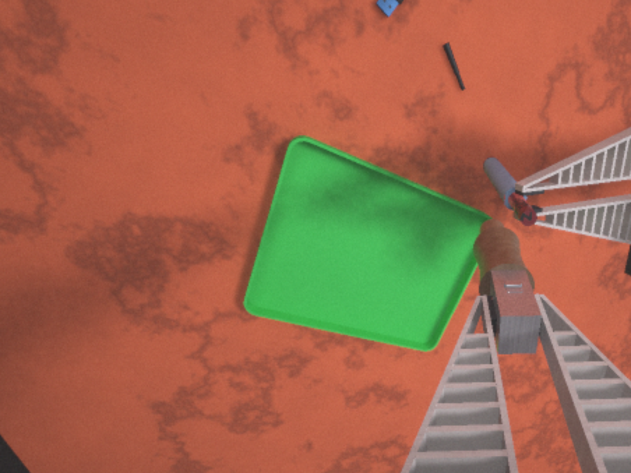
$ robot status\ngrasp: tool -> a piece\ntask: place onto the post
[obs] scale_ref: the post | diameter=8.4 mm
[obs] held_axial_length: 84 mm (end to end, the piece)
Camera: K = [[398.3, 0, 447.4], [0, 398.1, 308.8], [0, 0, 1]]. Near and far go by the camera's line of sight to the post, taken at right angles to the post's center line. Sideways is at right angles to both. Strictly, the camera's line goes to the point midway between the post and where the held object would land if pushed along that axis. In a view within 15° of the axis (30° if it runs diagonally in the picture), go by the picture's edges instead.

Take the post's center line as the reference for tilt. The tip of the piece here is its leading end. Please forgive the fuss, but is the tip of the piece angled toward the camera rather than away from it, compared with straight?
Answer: Yes

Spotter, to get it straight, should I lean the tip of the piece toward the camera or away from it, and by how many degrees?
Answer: Away from the camera, 4°

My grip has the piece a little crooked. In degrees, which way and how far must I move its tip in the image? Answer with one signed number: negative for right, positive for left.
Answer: 4°

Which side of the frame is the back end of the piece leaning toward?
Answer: Left

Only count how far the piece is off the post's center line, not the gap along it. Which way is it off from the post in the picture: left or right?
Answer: Left

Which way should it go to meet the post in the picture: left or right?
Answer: Right

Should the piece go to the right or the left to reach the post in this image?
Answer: The right
